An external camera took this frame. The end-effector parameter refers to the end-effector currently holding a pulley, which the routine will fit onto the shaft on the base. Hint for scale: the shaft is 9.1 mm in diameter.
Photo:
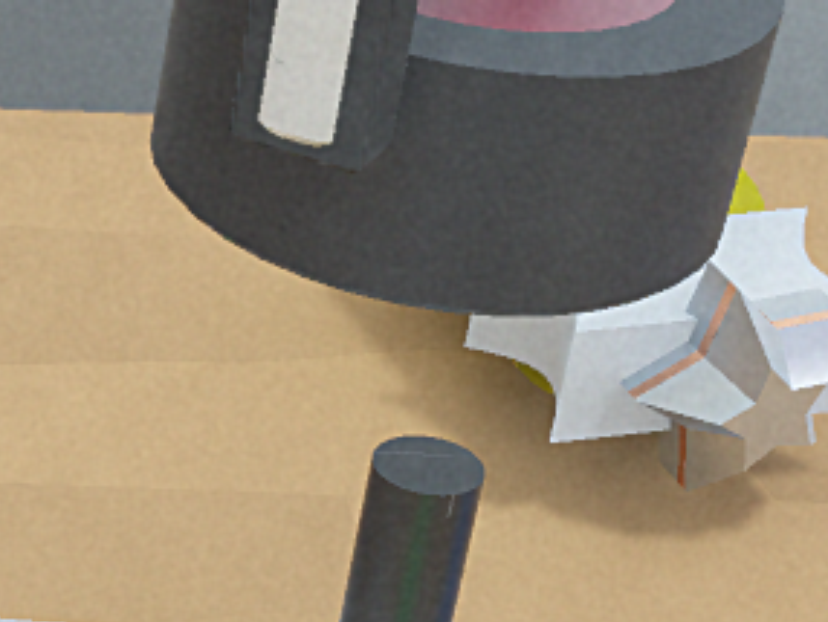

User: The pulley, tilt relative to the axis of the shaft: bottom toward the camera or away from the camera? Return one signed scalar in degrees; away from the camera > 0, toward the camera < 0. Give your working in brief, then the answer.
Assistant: If it were straight, the pulley would be seen about 64° from end-on
It's seen about 66° from end-on
Its back end leans 66 - 64 = 2° away from the camera, so its bottom points toward the camera
Final answer: -2
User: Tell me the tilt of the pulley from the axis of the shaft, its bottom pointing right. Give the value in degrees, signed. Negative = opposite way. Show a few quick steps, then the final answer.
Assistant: Bottom at (432, 185)
10 mm back along its center line: (459, 63)
If it were straight, that would be at (456, 64)
The difference has a component of 2.2 px right
At about 13.65 px/mm, that's 2.2 / 13.65 = 0.2 mm
Its back end leans asin(0.2 / 10) = 1° that way, so its bottom points left
Final answer: -1
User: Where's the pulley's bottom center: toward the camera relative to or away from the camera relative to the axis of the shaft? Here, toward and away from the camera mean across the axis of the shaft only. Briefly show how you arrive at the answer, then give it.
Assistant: Bottom at (432, 185), shaft at (428, 465)
Gap along the axis ≈ 25.4 mm
Pushed straight on, it lands at (375, 470)
Its miss has a component of 15.1 px toward the camera
Scale that way ≈ 6.35 px/mm
Offset = 15.1 / 6.35 = 2.4 mm
Final answer: toward
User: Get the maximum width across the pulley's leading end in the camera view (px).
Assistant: 578 px
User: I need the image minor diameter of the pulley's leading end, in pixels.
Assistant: 241 px
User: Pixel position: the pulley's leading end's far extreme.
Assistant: (456, 74)
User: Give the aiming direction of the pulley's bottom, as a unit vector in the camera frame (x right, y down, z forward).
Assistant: [-0.08, 0.81, 0.59]
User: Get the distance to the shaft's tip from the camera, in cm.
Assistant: 30.1 cm
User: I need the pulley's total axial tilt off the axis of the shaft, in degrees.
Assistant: 2°
